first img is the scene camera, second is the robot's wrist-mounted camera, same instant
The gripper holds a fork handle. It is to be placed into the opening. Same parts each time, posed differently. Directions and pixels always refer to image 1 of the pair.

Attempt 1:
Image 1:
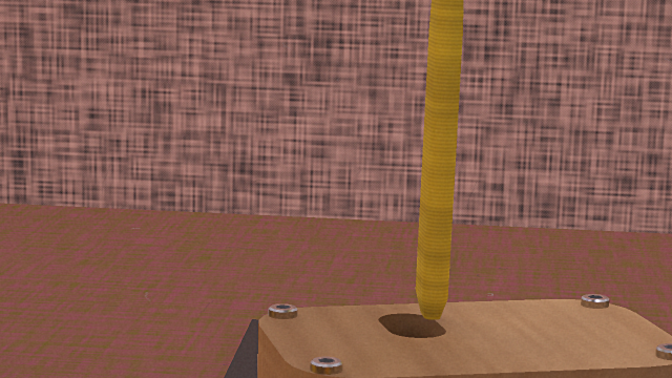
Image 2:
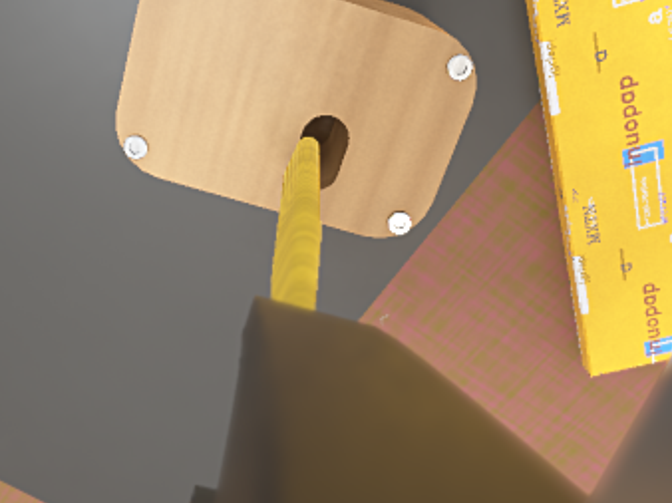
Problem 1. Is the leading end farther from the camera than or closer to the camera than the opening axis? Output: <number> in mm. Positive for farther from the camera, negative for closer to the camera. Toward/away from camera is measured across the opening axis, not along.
2.4

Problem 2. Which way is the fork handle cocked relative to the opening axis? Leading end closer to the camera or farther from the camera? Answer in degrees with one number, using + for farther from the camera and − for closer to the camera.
-2

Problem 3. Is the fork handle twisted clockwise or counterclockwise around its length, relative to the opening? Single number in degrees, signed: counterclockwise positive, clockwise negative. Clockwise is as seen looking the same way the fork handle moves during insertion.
-7

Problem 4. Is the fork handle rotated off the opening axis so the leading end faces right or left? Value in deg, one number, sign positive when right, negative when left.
-1

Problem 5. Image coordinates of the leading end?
(430, 315)

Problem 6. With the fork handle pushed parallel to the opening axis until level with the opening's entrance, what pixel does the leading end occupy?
(430, 322)

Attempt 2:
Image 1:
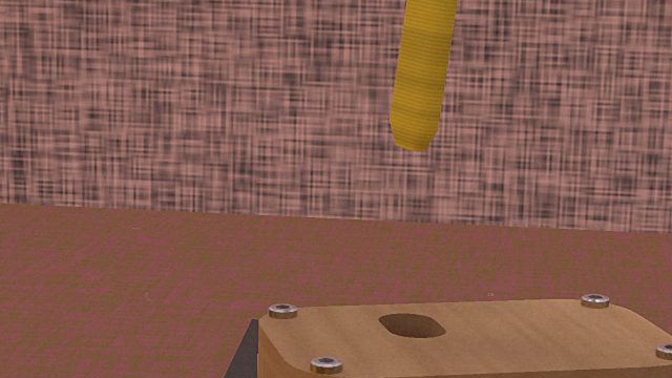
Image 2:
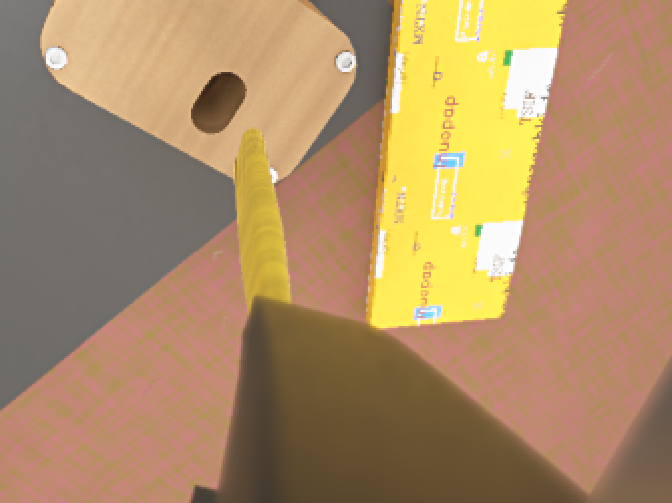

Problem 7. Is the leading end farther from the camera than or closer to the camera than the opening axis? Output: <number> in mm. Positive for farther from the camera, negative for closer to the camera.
-2.4

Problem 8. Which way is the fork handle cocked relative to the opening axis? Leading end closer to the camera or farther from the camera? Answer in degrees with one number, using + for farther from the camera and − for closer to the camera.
-2

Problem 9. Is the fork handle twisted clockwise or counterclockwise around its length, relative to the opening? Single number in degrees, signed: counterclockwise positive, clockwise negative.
17

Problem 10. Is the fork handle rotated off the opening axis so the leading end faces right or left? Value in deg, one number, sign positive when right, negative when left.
-6

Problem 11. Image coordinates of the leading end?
(409, 148)

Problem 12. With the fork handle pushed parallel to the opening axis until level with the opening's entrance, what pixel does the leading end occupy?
(403, 328)

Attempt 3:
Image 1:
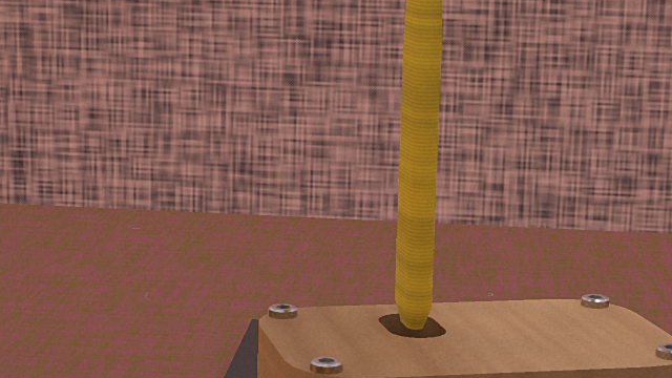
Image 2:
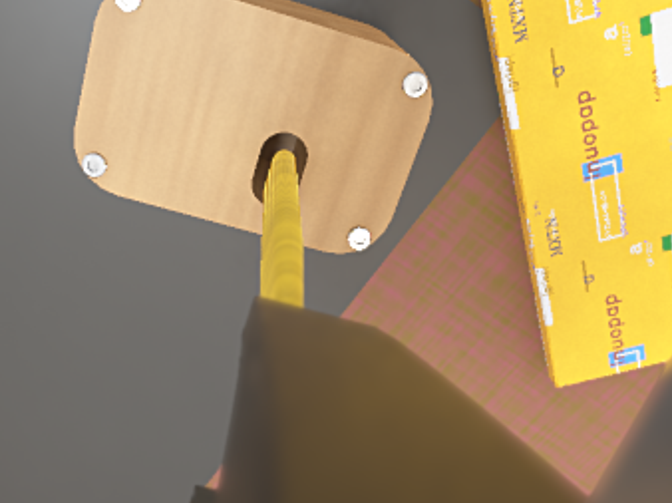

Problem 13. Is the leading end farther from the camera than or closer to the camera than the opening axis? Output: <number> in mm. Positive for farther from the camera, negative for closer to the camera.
0.0

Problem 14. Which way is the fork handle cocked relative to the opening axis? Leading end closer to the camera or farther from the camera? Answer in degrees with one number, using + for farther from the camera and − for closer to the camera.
0

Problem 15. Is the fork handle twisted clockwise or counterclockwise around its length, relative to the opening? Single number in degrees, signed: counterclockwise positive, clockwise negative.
0

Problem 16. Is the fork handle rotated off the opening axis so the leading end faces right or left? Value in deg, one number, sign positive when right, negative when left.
0

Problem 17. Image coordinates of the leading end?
(412, 324)

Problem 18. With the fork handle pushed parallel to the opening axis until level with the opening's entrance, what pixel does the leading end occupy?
(411, 325)

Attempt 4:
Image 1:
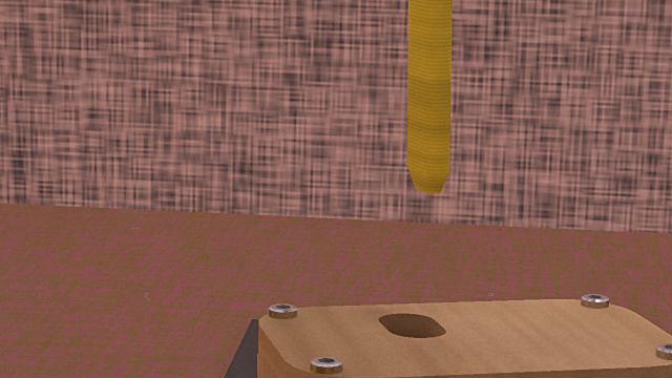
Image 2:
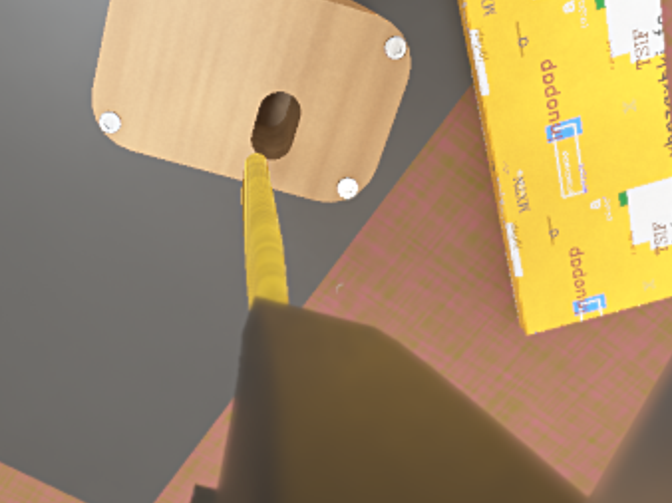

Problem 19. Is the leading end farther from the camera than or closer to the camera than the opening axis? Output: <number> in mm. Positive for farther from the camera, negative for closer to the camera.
7.0

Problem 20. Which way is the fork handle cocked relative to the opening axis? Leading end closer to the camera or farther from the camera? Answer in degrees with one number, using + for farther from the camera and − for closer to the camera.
1

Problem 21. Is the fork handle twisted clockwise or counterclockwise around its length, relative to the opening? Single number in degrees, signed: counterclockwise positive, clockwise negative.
9

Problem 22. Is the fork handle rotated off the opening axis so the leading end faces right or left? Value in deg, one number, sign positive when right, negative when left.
1

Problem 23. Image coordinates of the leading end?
(427, 190)

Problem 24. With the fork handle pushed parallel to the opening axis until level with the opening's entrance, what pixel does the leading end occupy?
(423, 315)

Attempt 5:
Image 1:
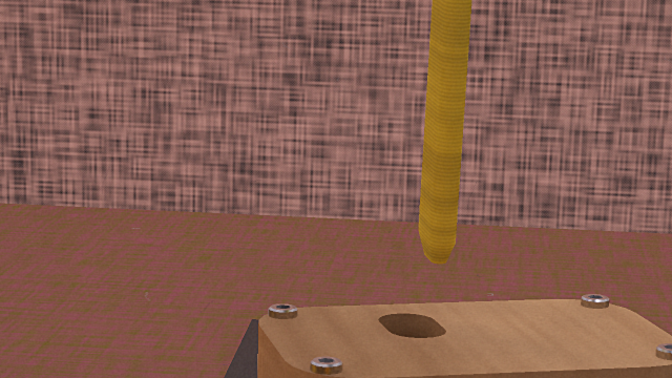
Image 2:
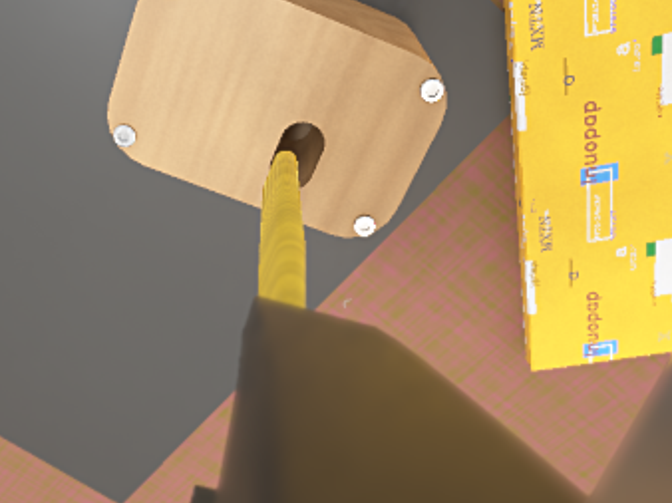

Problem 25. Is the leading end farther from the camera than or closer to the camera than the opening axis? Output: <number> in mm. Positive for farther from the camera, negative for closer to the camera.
1.2

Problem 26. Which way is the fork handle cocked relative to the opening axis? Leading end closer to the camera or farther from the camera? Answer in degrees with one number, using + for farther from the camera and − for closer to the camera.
5

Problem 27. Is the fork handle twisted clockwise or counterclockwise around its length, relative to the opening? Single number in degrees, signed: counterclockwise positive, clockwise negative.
0

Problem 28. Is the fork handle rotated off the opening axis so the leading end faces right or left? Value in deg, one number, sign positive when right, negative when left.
-1

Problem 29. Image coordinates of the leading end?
(435, 258)

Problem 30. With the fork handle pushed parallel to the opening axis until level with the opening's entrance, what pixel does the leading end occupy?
(432, 324)

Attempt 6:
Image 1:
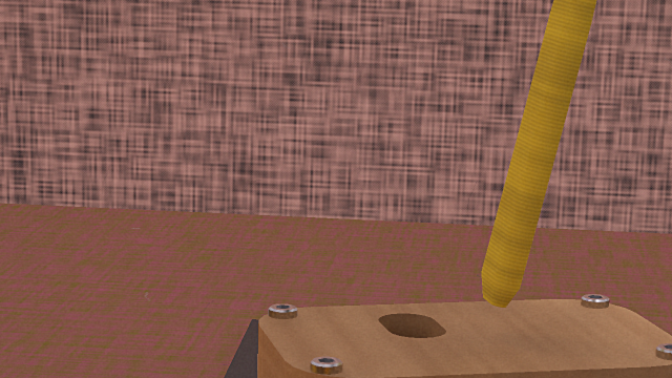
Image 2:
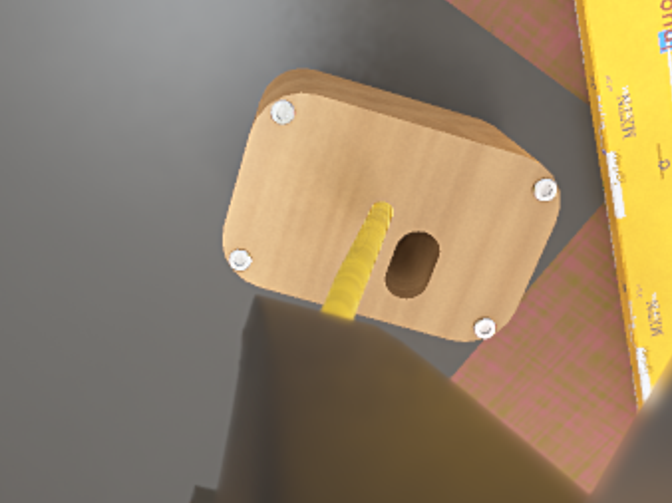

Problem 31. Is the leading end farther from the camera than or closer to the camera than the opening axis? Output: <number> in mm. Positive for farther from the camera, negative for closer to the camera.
-5.3

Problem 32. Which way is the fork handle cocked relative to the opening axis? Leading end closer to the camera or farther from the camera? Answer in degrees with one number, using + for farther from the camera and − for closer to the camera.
-3

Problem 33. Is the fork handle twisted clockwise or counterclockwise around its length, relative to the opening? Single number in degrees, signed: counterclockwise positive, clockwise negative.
0

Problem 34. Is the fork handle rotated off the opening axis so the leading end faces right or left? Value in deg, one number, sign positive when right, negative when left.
-12

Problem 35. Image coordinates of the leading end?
(494, 302)

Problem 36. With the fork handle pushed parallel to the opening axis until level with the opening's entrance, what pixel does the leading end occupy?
(492, 336)
